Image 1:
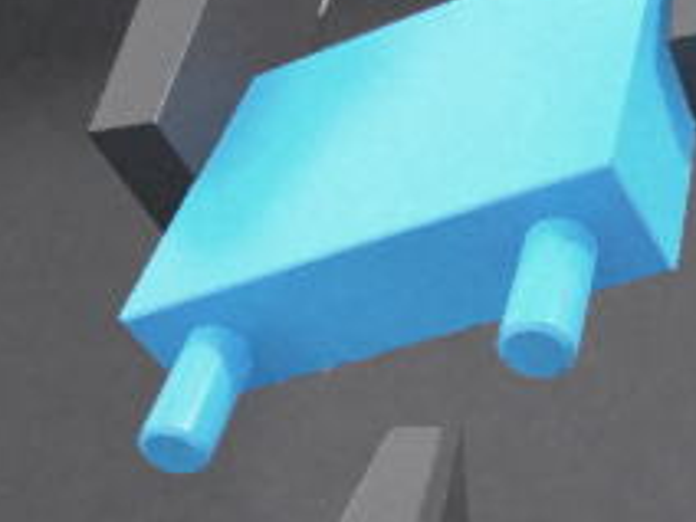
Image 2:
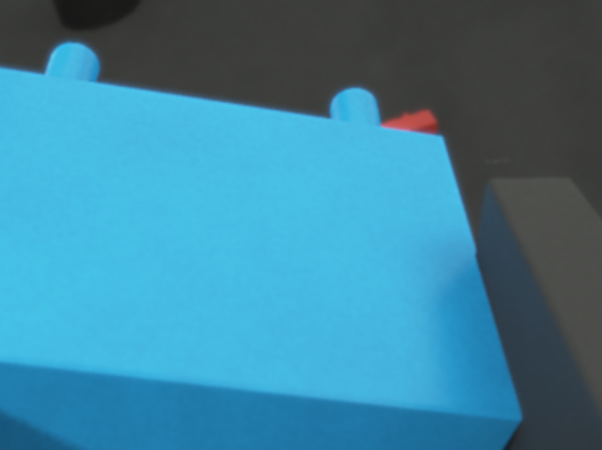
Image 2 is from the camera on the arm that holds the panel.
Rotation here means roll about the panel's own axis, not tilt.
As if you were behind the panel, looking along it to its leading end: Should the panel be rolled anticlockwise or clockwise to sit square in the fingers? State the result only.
Anticlockwise

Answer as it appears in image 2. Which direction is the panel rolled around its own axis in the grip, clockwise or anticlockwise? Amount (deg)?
11° clockwise

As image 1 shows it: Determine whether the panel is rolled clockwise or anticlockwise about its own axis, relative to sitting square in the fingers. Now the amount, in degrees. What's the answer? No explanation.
11° anticlockwise
